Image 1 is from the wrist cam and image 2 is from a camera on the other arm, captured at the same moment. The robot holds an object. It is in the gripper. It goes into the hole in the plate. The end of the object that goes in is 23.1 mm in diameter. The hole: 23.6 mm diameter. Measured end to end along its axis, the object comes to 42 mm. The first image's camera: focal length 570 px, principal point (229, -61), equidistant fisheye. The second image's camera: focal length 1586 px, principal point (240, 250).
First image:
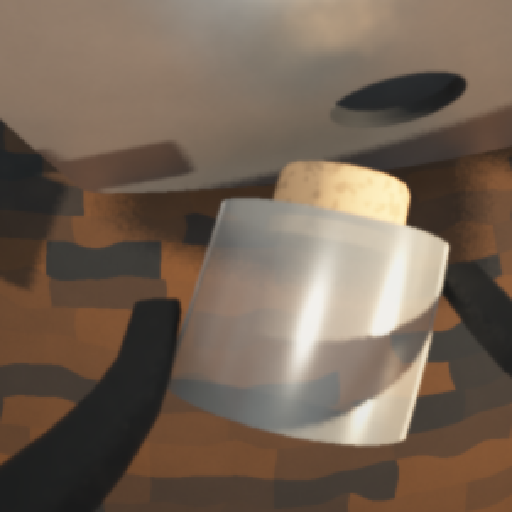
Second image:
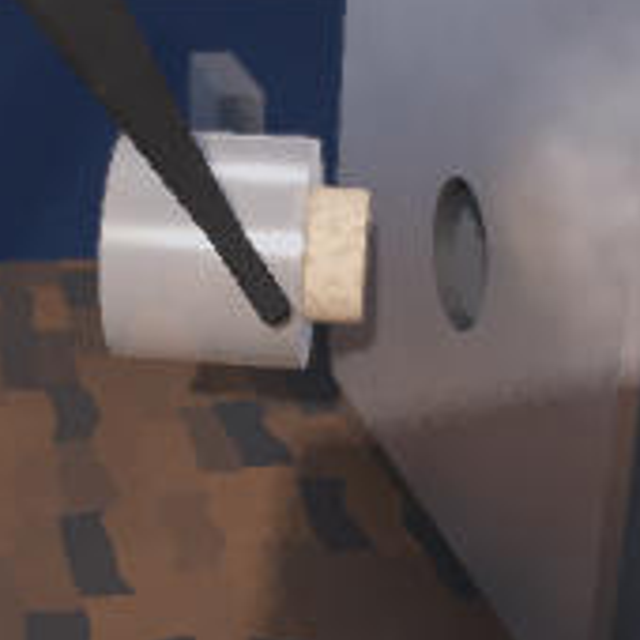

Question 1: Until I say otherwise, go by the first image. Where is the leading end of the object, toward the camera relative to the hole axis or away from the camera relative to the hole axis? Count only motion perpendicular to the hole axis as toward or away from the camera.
away

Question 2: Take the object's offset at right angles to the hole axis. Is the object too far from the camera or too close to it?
Too far from the camera, by 1.3 mm.

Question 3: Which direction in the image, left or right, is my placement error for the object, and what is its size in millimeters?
Left, 11.8 mm

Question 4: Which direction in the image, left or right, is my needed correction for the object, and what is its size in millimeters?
Right, 11.8 mm

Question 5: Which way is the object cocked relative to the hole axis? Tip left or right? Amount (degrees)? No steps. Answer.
right, 20°
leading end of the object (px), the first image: (345, 181)
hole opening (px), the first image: (398, 102)
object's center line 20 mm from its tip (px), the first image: (318, 291)
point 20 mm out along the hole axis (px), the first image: (420, 209)
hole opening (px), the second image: (458, 253)
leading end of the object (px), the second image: (366, 257)
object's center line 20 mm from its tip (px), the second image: (249, 250)
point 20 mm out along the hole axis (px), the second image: (341, 259)
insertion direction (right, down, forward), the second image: [0.98, -0.05, 0.22]
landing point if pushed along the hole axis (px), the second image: (434, 254)
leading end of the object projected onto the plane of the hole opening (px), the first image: (335, 118)

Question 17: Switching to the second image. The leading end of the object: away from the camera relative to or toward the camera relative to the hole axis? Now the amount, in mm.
away, 11.9 mm

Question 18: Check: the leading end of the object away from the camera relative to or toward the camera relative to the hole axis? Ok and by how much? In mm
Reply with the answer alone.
away, 11.9 mm
